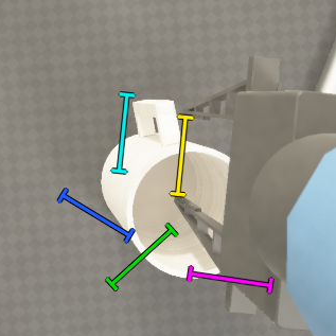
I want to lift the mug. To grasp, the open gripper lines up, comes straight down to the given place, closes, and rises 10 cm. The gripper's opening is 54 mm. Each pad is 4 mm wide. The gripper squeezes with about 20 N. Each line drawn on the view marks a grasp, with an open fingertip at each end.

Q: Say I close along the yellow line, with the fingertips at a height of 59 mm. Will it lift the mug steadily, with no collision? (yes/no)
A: yes
